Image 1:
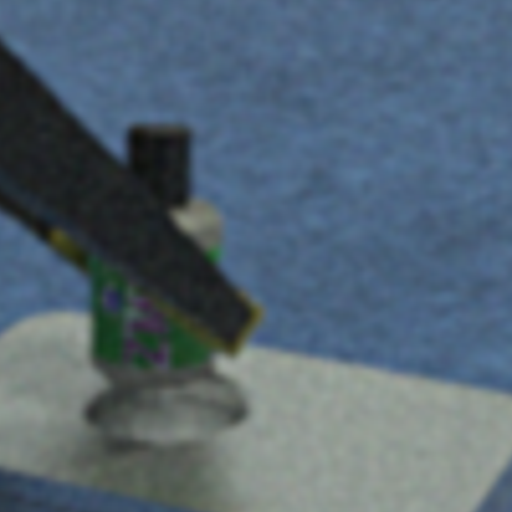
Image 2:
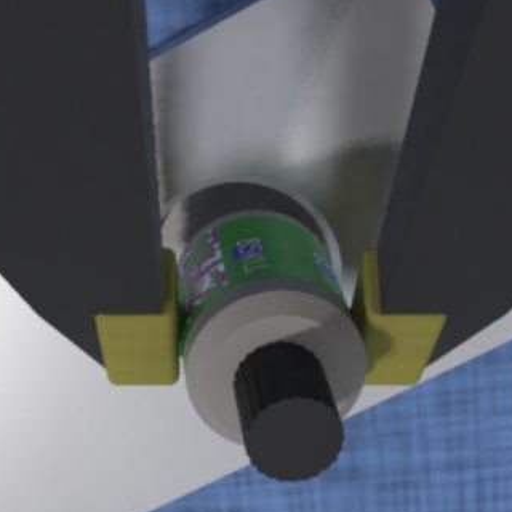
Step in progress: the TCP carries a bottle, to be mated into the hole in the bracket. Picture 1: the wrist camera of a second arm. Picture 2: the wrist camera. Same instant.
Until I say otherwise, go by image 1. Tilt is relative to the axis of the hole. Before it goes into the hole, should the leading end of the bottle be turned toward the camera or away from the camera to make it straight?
away

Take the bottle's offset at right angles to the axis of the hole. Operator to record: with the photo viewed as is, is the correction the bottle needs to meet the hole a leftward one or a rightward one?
Rightward

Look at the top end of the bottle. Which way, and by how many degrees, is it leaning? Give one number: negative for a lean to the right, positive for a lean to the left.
-2°
